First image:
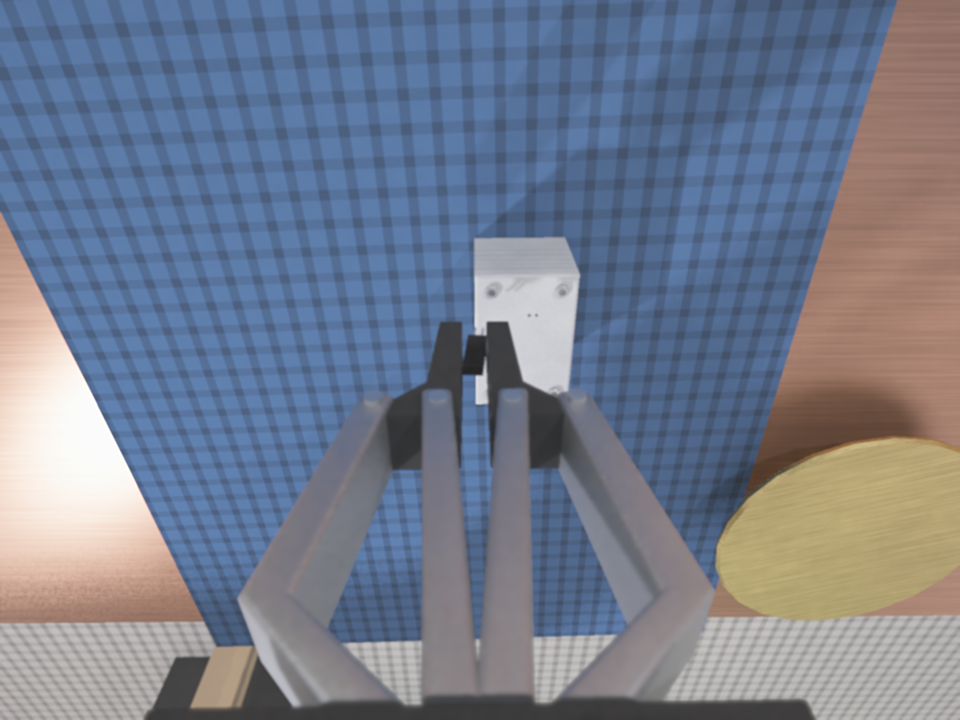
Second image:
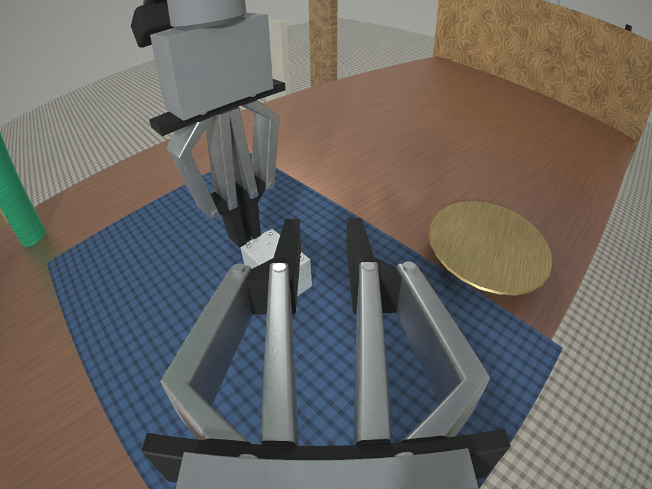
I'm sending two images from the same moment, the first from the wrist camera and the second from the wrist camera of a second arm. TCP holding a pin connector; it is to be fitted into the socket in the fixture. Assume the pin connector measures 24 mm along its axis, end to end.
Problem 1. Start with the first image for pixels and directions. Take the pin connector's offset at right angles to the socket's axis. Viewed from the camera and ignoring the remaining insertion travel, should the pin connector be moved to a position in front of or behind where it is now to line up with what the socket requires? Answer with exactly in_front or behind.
behind

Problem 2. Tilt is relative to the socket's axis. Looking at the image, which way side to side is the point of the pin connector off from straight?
Right

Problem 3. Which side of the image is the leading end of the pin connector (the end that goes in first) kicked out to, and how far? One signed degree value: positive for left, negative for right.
-5°

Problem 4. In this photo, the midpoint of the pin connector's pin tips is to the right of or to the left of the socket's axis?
left

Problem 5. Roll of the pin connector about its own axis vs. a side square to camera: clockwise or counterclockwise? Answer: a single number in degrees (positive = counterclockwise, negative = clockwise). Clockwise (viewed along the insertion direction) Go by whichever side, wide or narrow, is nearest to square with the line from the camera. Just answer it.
+8
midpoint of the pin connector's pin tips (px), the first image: [479, 328]
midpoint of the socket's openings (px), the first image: [532, 315]
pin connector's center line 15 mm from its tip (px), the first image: [475, 353]
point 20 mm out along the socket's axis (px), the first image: [538, 345]
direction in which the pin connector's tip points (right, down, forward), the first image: [0.08, -0.55, 0.83]
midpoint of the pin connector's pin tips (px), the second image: [248, 245]
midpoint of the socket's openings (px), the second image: [268, 243]
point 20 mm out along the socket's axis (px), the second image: [265, 226]
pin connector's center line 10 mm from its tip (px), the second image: [246, 237]
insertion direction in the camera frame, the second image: [0.01, 0.72, 0.69]
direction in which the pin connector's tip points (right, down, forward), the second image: [0.06, 0.66, 0.75]
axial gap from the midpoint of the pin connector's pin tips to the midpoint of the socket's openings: 9.6 mm
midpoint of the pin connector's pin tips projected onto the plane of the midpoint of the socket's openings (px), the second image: [250, 253]
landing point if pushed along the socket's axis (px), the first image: [479, 314]

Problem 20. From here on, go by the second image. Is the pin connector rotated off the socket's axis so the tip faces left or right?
right

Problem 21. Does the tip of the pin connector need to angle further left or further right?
Further left
